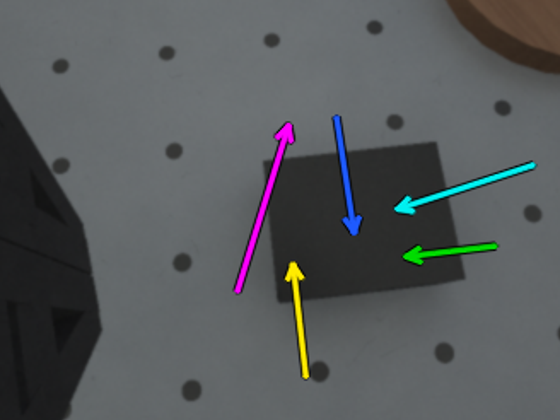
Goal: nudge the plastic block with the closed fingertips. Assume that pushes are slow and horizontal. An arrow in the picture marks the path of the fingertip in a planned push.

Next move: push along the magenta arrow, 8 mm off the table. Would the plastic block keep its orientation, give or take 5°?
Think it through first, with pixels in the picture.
The push goes from (237, 290) to (288, 125).
In the picture, it goes mostly up.
The center of mass is at (355, 225).
The push's line passes left of the center of mass.
Pushing up, left of the center of mass, turns it clockwise.
Answer: No
